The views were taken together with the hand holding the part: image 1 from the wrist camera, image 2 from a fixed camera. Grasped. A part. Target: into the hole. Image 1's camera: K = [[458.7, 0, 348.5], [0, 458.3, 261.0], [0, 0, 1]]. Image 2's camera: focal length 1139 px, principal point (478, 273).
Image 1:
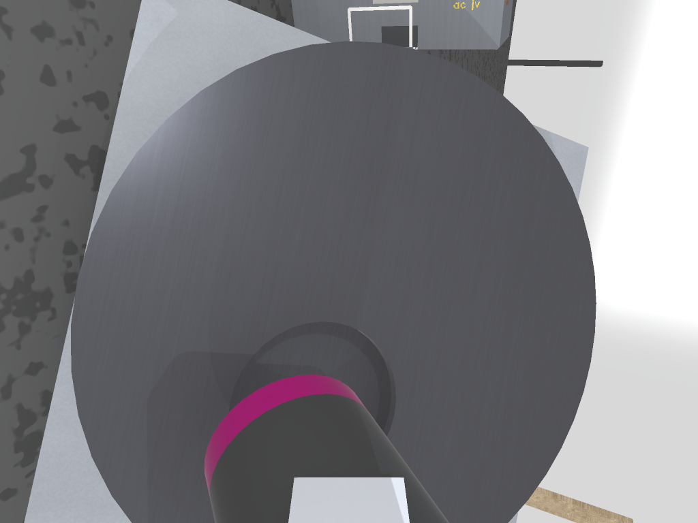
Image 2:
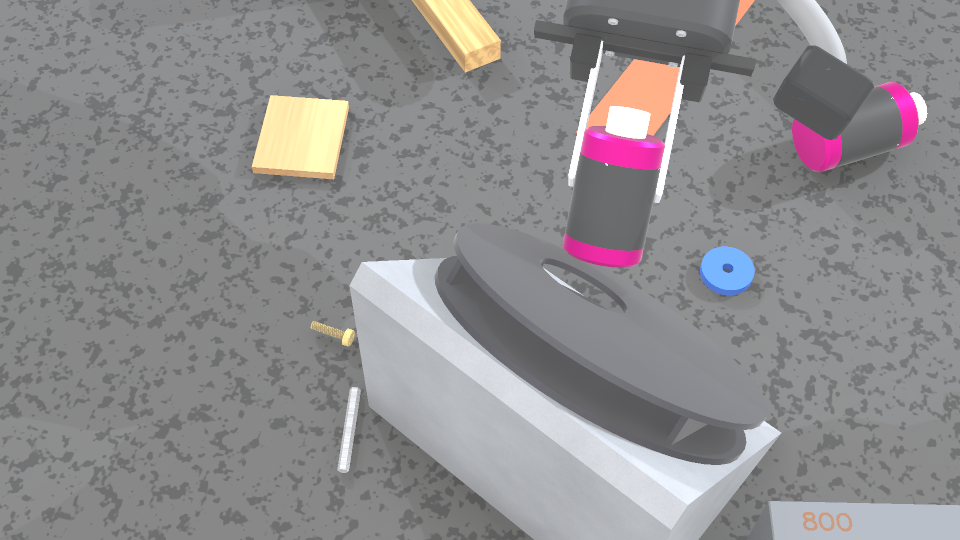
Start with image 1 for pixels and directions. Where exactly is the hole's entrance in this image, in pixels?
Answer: (318, 408)

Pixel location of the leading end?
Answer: (287, 440)

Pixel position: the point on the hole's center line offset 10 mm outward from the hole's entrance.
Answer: (329, 421)

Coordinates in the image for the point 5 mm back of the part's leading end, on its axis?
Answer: (293, 454)

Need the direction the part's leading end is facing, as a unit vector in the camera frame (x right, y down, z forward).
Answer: [-0.42, -0.36, 0.83]

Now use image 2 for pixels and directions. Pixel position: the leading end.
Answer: (600, 256)

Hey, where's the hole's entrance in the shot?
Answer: (584, 285)

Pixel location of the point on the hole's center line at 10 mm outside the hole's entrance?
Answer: (594, 268)

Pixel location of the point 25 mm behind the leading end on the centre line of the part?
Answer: (610, 209)

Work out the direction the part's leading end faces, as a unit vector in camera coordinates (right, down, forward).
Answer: [-0.16, 0.95, 0.28]

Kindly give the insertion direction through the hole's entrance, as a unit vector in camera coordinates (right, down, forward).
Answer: [-0.47, 0.84, 0.27]

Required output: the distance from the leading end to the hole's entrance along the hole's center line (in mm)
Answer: 14.5

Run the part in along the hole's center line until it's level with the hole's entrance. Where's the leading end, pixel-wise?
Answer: (586, 280)

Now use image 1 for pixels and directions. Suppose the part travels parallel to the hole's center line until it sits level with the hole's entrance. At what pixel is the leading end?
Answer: (274, 418)

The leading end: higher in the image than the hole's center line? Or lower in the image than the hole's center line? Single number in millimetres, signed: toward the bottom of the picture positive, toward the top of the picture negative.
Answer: 1.2

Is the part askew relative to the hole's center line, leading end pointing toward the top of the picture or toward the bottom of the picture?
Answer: up

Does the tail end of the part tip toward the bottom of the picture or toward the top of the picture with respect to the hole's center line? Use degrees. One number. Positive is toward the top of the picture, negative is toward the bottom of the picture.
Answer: -18.4
